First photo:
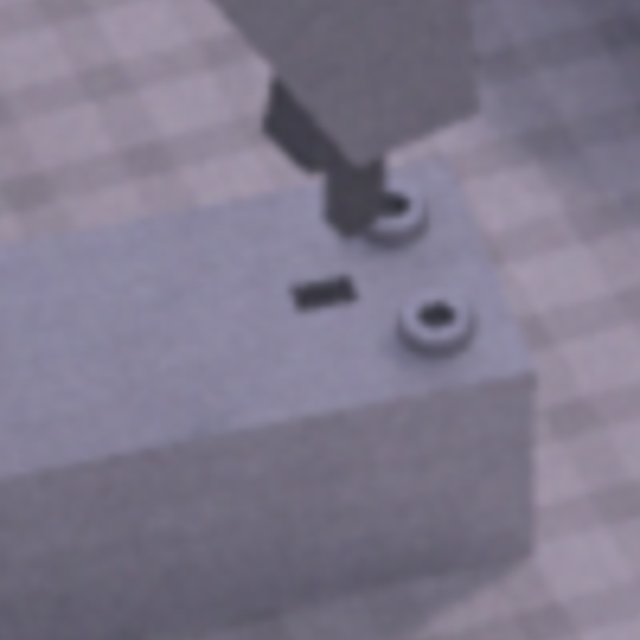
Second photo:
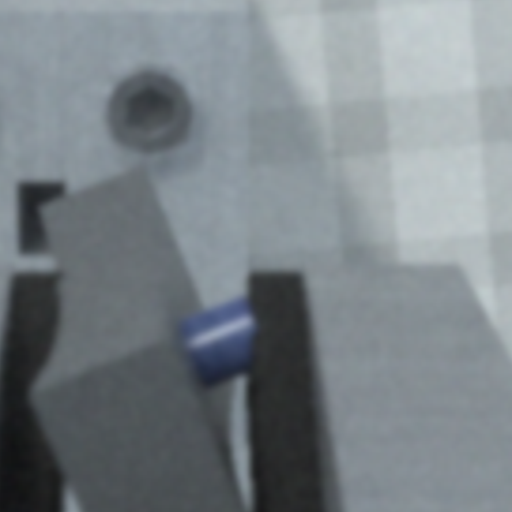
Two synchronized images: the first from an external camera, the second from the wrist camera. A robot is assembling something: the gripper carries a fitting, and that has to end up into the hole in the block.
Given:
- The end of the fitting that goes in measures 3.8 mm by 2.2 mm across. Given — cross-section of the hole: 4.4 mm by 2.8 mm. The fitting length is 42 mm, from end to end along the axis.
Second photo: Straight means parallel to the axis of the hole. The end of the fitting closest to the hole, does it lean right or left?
It leans left.

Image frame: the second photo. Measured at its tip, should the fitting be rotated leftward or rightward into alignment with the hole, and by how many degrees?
Rightward, 2°

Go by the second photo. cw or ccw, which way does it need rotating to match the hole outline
cw

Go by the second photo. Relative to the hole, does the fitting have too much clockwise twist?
No.

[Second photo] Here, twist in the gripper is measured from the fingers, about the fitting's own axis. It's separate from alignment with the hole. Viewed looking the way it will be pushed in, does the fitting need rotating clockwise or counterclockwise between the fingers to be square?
clockwise

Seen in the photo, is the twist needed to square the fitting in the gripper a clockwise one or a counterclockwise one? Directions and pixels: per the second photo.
It's a clockwise twist.

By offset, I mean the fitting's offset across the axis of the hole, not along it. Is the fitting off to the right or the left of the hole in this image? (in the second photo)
The right

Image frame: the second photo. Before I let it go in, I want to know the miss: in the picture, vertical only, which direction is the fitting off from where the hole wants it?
Up
